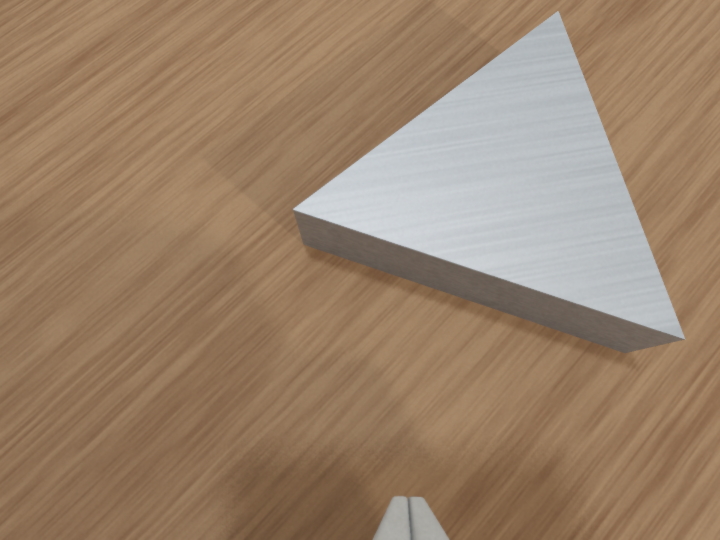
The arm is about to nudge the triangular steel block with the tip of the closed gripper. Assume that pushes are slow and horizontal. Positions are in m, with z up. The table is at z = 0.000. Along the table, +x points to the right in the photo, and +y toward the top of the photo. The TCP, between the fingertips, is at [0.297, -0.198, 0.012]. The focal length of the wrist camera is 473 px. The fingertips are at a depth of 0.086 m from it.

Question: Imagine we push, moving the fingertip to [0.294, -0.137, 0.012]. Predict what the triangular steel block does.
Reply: It slides, and turns clockwise by about 20° (seen from above).

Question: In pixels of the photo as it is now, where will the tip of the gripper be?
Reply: [380, 202]

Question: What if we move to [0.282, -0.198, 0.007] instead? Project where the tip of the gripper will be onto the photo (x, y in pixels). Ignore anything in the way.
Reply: [323, 504]
